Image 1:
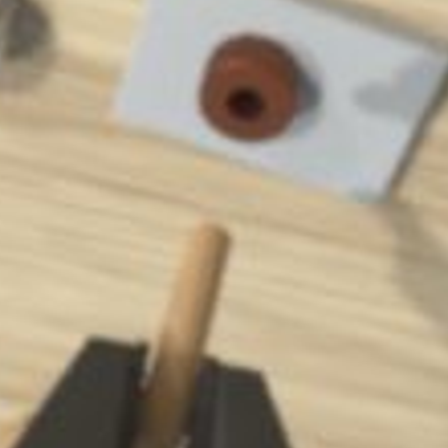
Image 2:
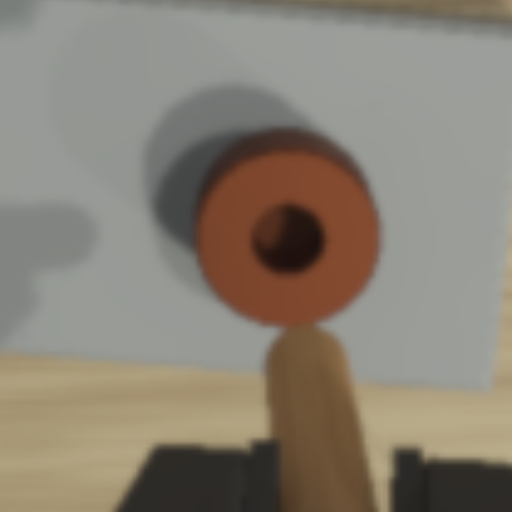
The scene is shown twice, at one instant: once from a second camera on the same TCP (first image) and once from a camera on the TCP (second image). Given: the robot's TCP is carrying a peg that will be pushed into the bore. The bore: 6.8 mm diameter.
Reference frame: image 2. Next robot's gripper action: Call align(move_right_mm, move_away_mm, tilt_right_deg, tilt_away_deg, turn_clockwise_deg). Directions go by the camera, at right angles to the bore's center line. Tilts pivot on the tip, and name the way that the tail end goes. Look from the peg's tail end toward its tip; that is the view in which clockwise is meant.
align(0.0, -0.1, 0, 0, 0)
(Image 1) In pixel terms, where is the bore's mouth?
[246, 104]
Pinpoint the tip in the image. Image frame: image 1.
[210, 239]
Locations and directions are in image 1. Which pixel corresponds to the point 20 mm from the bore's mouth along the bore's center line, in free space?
[226, 178]
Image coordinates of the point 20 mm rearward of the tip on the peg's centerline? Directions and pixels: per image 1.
[184, 337]
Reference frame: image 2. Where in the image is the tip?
[306, 365]
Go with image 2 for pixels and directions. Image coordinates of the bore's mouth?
[288, 239]
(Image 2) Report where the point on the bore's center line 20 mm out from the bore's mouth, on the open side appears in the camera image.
[298, 306]
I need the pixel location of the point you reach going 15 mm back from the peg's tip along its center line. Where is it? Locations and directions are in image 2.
[316, 439]
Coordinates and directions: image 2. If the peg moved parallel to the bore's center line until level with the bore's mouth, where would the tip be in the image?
[288, 240]
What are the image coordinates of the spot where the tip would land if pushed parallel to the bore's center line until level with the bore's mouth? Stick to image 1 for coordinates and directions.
[246, 104]
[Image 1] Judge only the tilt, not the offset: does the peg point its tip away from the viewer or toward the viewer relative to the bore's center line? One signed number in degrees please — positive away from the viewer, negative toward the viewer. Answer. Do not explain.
0
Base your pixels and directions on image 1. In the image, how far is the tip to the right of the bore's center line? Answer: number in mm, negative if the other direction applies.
0.0
